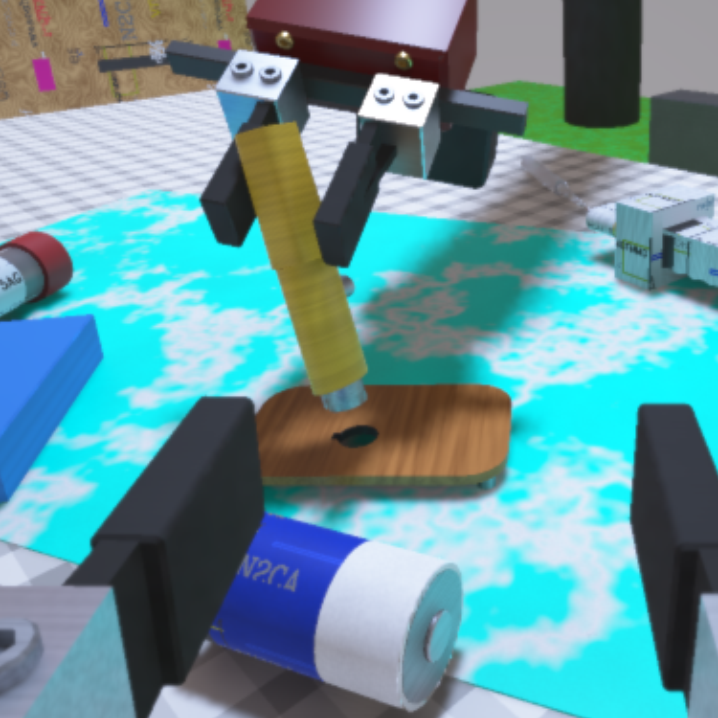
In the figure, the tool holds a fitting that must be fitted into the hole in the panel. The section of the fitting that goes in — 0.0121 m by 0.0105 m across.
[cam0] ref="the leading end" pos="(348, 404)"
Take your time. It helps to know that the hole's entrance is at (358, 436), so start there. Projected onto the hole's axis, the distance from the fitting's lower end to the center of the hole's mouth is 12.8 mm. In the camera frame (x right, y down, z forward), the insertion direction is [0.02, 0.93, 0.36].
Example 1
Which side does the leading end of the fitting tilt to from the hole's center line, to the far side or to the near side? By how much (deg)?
15° to the near side
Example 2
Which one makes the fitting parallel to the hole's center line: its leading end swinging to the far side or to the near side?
Far side
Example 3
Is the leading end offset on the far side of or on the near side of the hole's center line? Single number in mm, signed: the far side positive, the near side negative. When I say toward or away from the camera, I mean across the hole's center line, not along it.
-4.4
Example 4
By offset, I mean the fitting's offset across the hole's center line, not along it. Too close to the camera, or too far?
Too close.
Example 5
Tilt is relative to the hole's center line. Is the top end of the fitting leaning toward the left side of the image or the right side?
Left side
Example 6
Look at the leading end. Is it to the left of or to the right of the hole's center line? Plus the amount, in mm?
1.6 mm left
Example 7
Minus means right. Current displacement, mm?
1.6 mm
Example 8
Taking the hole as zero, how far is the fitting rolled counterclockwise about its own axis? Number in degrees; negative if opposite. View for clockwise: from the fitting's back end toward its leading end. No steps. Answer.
-21
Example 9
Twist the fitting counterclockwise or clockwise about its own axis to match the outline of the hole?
Counterclockwise
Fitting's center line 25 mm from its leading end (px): (321, 315)
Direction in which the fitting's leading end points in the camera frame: [0.24, 0.96, 0.16]
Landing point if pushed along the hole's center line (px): (353, 445)
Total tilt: 17°
